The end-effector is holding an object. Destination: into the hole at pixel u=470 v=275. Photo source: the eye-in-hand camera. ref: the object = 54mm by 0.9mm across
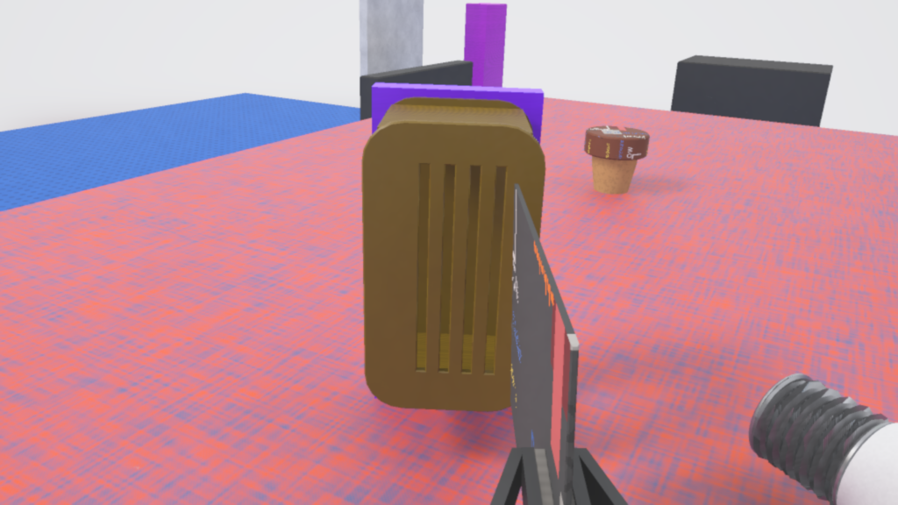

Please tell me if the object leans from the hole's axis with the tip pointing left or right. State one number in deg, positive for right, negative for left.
-1
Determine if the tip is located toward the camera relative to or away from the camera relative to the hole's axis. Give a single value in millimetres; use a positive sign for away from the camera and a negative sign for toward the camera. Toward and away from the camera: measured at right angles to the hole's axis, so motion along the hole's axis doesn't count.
2.0
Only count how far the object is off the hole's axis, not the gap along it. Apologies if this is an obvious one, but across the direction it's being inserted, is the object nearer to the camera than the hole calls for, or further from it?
further
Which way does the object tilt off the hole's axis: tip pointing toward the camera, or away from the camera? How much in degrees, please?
Away, 4°
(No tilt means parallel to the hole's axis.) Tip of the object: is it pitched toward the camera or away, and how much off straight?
Away, 4°
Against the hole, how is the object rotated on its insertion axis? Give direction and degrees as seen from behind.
Anticlockwise 2°
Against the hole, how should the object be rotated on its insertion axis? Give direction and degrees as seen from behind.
Clockwise 2°
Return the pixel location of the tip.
x=514, y=297
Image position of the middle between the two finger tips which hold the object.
x=548, y=463
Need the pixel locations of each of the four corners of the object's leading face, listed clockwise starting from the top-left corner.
x=514, y=189, x=518, y=189, x=514, y=395, x=510, y=395
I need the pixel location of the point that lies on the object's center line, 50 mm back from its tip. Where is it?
x=534, y=404
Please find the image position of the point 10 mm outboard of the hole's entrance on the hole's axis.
x=470, y=292
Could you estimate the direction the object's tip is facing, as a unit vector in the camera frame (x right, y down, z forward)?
[0.02, -0.29, 0.96]
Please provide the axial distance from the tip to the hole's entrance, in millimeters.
10.2 mm
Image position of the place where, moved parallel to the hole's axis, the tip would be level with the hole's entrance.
x=511, y=280
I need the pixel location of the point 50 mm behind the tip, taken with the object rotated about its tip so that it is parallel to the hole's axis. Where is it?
x=532, y=424
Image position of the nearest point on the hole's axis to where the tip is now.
x=470, y=292
